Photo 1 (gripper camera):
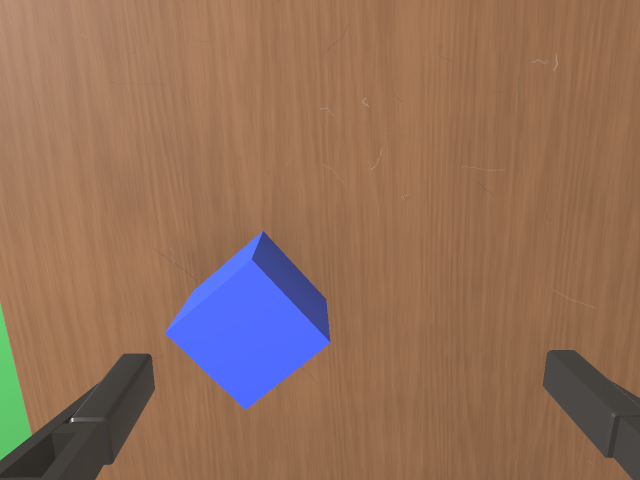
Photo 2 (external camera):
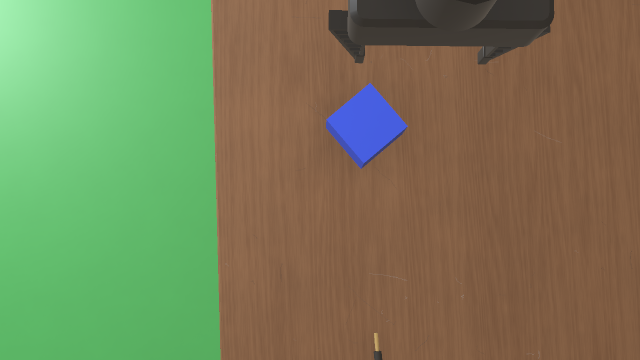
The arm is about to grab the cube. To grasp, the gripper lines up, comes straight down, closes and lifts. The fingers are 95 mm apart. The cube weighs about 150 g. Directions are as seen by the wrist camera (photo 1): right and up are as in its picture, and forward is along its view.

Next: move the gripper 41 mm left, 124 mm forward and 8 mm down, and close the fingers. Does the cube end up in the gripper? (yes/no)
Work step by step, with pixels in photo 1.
Open fingertips: [161, 318] and [347, 317]
Their height above the table: 34 mm
Way in: clear.
The fingers overlap it by 21 mm from their tips.
Width at the pads: 76 mm
Once gripped, the pads press on it head-on.
Weight: about 150 g
Center of mass: [254, 314], 2 mm horizontally from the middle of where it's gripped
The pads can hold that.
Answer: yes

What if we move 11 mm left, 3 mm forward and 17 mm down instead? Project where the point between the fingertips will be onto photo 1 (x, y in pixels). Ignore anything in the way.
[306, 436]

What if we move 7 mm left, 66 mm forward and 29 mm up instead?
[322, 246]
